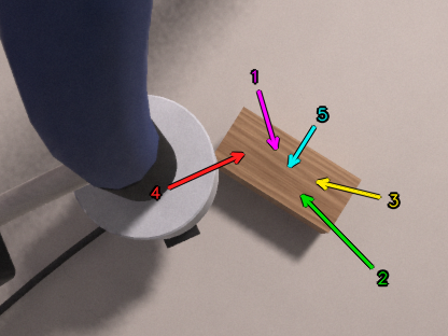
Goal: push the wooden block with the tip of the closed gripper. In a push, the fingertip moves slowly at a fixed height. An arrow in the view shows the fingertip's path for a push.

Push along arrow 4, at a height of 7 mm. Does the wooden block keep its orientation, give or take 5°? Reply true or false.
false
